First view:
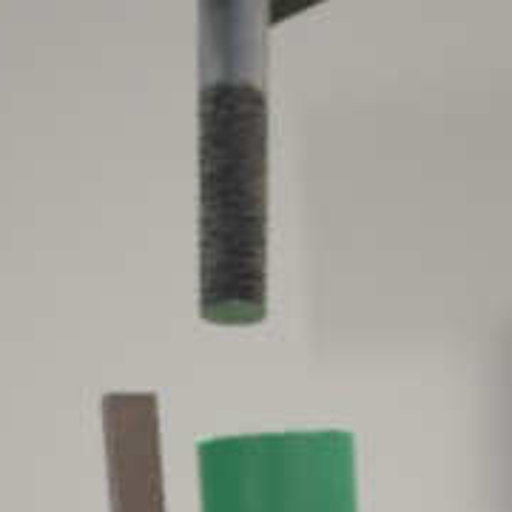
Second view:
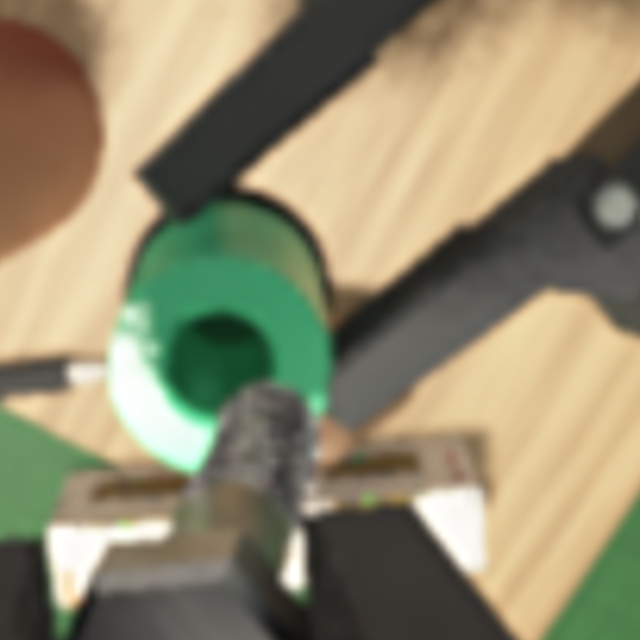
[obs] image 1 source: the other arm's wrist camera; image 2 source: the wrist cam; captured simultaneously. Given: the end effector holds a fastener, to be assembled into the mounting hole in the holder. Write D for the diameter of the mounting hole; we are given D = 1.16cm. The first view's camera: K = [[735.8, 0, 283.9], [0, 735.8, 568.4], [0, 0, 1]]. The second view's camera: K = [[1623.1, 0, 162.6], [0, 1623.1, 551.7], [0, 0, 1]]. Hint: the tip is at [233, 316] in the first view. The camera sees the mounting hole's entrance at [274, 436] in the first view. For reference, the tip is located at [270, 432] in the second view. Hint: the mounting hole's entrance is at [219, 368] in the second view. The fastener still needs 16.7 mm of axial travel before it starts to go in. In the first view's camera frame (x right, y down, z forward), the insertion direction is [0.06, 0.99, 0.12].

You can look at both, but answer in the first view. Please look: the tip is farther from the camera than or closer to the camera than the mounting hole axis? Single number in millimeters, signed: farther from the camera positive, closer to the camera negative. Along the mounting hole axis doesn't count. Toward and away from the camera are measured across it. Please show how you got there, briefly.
The first view: tip at [233, 316], mounting hole at [274, 436]
The second view: tip at [270, 432], mounting hole at [219, 368]
Let g be the gap along the axis, d the offset away from the first view's camera, and s the offset to the right in the first view
s ≈ -4.9 mm
In the first view it looks 16.8 mm out along the axis: 1.0 g - 0.05 d = 16.8
In the second view it looks 5.5 mm out along the axis: 0.24 g + 0.69 d - 0.68 s = 5.5
Solving: g = 16.7 mm, d = -2.7 mm
Final answer: -2.7
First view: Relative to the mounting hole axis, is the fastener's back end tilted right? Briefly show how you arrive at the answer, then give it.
Tip at [233, 316]
30 mm back along its center line: [233, 97]
If it were straight, that would be at [217, 86]
The difference has a component of 14.5 px right
At about 7.33 px/mm, that's 14.5 / 7.33 = 2.0 mm
Its back end leans asin(2.0 / 30) = 4° that way, so its tip points left
Final answer: yes
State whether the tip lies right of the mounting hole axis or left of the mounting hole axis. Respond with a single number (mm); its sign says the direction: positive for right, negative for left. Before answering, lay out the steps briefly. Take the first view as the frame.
Tip at [233, 316], mounting hole at [274, 436]
Gap along the axis ≈ 16.7 mm
Pushed straight in, it lands at [240, 437]
Its miss has a component of 34.0 px left
Scale that way ≈ 6.92 px/mm
Offset = 34.0 / 6.92 = 4.9 mm
Final answer: -4.9
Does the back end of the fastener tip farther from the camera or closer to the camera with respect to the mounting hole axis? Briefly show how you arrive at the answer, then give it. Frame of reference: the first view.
Tip at [233, 316]
30 mm back along its center line: [233, 97]
If it were straight, that would be at [217, 86]
The difference has a component of 9.8 px farther from the camera
At about 3.83 px/mm, that's 9.8 / 3.83 = 2.6 mm
Its back end leans asin(2.6 / 30) = 5° that way, so its tip points closer to the camera
Final answer: farther
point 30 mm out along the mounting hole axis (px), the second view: [211, 452]
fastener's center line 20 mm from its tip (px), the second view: [245, 500]
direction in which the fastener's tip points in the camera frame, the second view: [0.17, -0.35, 0.92]
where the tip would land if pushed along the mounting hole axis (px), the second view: [269, 387]
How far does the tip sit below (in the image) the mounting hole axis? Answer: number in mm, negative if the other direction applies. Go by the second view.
2.0
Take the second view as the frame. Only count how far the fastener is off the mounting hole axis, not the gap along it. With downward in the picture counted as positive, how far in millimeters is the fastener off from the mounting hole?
+2.0 mm
